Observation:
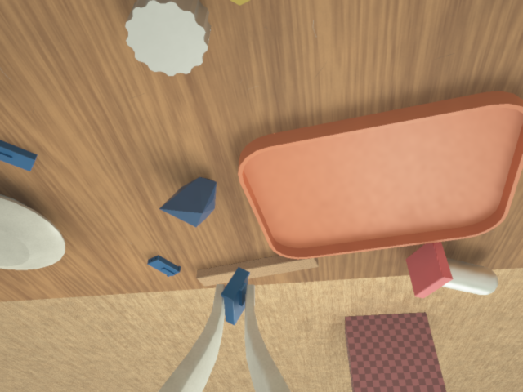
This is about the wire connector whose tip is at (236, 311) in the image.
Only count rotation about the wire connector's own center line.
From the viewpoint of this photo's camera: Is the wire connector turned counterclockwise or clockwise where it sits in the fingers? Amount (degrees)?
clockwise, 26.7°

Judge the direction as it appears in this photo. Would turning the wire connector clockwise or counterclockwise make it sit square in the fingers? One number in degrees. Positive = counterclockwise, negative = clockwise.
+26.7

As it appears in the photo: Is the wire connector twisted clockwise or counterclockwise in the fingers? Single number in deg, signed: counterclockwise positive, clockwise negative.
-26.7
